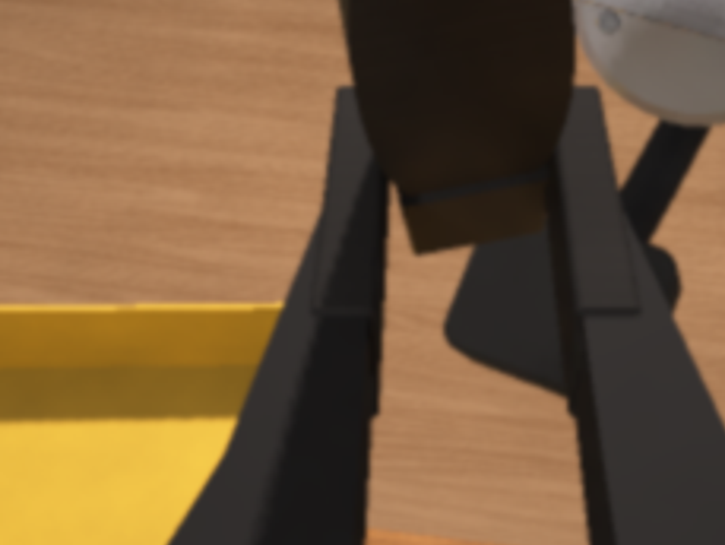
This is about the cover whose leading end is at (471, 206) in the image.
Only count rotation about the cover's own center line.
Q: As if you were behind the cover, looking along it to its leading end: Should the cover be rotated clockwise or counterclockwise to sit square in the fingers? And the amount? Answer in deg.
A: 11° clockwise
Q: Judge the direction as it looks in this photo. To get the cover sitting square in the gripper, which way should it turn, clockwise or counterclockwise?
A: Clockwise
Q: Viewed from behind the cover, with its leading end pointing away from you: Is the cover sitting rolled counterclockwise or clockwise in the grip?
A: Counterclockwise
